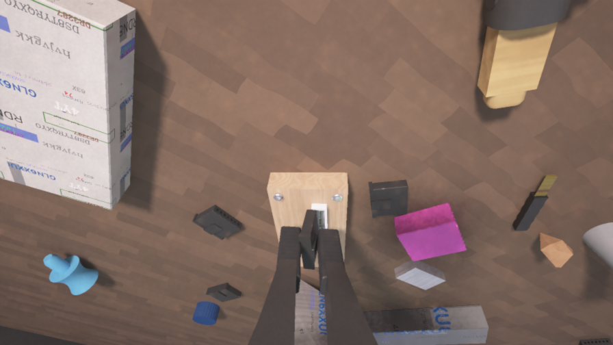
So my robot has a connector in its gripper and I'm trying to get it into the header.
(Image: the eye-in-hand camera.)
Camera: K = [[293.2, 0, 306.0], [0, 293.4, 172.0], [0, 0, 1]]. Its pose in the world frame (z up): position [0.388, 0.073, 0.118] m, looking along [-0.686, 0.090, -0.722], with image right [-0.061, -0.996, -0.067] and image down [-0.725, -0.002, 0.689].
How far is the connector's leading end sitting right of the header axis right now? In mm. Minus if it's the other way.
-4
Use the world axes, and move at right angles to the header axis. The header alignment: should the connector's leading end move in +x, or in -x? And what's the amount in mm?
-x, 2 mm
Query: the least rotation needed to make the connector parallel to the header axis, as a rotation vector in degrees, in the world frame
[6, -7, 0]
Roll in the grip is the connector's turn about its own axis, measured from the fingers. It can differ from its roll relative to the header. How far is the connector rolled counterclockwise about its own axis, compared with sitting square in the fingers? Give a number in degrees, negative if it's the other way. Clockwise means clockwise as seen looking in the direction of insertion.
10.5
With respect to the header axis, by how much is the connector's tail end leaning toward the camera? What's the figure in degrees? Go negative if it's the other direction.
6.6
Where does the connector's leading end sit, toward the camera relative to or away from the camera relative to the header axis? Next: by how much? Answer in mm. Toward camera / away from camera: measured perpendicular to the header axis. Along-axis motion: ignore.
toward, 1 mm
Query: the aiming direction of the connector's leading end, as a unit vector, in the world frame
[-0.12, -0.11, -0.99]
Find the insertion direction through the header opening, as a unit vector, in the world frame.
[0.00, 0.00, -1.00]
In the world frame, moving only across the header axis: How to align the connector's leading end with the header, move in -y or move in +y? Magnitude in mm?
-y, 4 mm
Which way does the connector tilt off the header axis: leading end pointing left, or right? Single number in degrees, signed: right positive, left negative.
6.9
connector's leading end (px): (313,224)
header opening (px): (319,223)
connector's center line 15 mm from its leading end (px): (308,245)
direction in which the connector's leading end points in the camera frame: [0.19, -0.59, 0.78]
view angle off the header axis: 53.5°
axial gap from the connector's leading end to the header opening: 2 mm
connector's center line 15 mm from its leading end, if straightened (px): (312,247)
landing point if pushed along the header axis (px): (313,222)
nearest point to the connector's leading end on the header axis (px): (319,226)
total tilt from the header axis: 9.5°
